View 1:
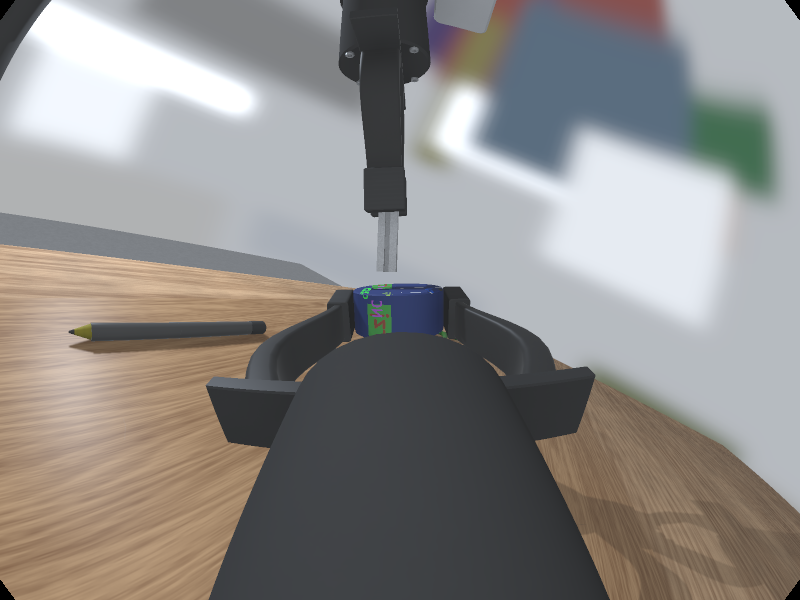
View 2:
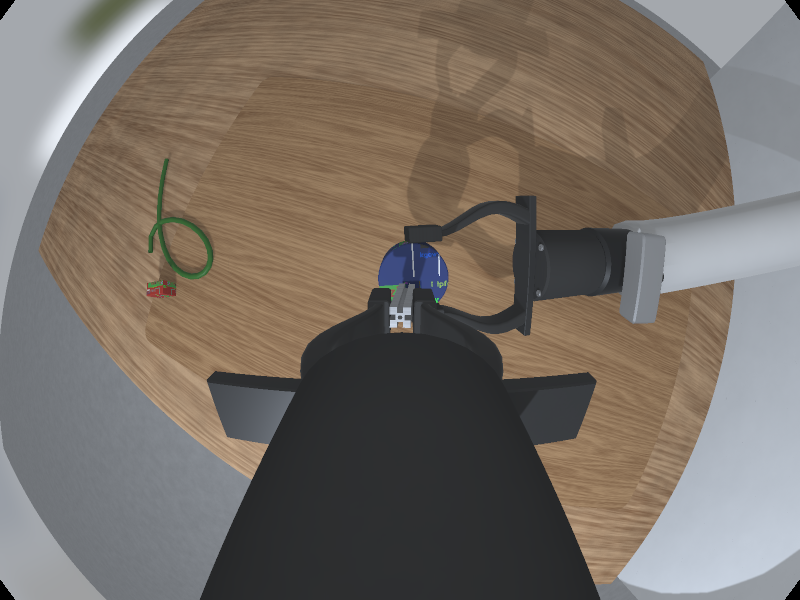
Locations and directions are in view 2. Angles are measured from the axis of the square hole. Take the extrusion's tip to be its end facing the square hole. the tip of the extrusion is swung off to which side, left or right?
right
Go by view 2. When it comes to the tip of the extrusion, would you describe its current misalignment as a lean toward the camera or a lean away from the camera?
Away
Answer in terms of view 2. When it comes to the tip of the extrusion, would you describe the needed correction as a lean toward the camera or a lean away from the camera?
Toward
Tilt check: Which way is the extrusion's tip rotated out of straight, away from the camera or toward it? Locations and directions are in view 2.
The tip is rotated 3.5° away from the camera.
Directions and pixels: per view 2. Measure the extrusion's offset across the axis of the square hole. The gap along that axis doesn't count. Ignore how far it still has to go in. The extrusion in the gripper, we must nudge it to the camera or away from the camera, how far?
Away from the camera, 1.8 mm.
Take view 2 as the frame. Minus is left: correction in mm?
3.6 mm
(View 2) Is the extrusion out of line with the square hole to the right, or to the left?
left
